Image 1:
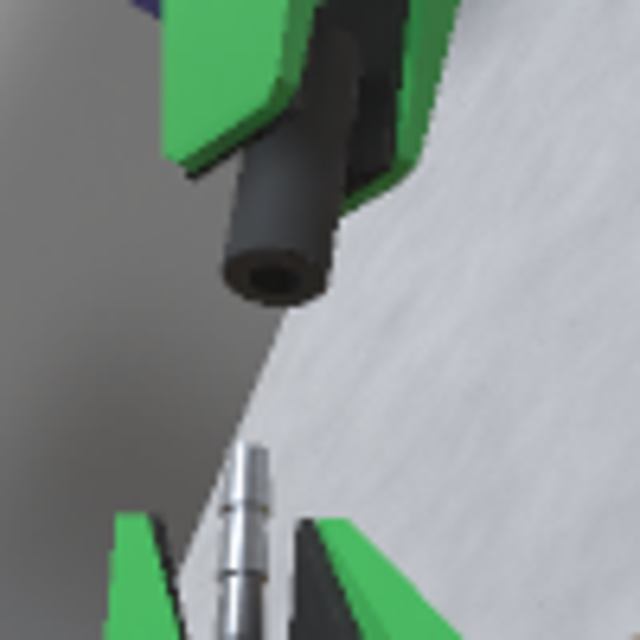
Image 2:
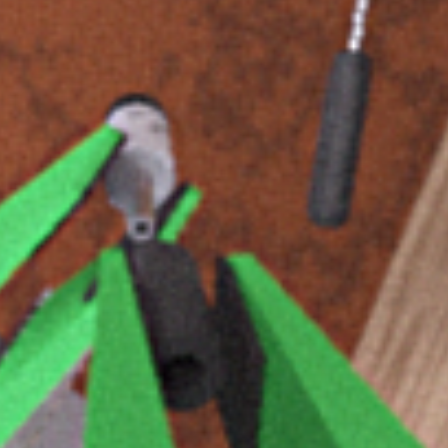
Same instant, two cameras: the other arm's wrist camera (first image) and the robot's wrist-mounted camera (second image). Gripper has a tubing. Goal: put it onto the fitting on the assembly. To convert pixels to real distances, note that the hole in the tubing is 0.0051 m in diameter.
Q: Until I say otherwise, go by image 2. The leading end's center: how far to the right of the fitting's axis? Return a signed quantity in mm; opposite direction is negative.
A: 2.3
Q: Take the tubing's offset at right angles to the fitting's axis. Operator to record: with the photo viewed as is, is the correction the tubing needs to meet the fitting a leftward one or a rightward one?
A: Leftward
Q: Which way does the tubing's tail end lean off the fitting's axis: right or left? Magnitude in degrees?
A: right, 3.3°
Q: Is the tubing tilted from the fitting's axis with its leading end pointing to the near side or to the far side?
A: near side
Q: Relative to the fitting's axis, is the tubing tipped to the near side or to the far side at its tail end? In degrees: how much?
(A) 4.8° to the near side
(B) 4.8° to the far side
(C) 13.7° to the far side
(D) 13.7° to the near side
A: B
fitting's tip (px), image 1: [248, 452]
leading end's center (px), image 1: [274, 280]
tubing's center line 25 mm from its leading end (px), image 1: [308, 70]
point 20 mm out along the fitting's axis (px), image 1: [256, 265]
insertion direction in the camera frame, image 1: [-0.10, 0.90, -0.43]
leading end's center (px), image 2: [160, 274]
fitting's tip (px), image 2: [141, 228]
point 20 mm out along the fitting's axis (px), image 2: [143, 275]
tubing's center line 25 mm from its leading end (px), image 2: [180, 365]
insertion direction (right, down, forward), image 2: [0.07, -0.30, 0.95]
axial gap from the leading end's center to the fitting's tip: 19.4 mm
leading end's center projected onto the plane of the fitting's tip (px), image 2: [156, 228]
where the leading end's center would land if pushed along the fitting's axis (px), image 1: [267, 461]
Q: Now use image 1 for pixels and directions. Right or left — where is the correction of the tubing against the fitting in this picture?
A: Left
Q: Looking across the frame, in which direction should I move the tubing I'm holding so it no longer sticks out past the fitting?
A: To the left.
